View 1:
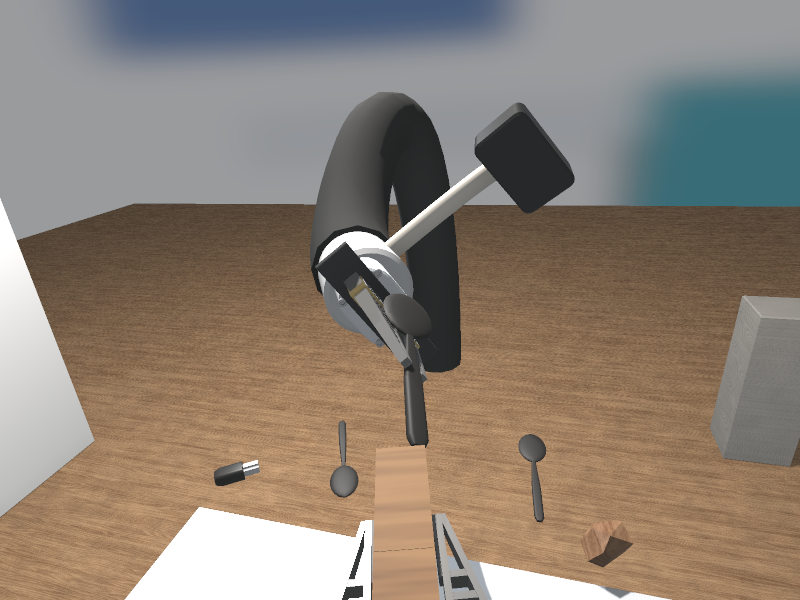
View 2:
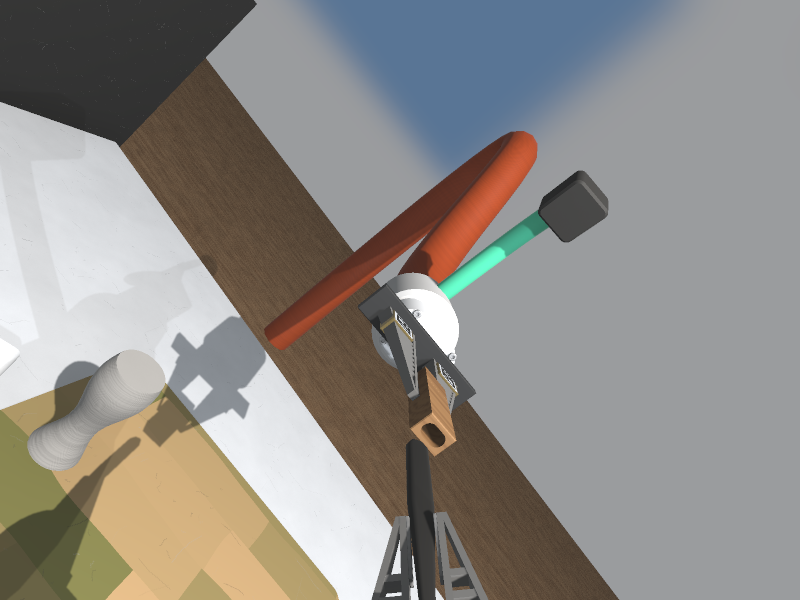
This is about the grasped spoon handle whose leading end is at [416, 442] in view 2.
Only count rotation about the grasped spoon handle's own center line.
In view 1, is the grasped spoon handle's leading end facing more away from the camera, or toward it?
toward
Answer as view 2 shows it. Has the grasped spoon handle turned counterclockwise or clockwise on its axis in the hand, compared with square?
clockwise
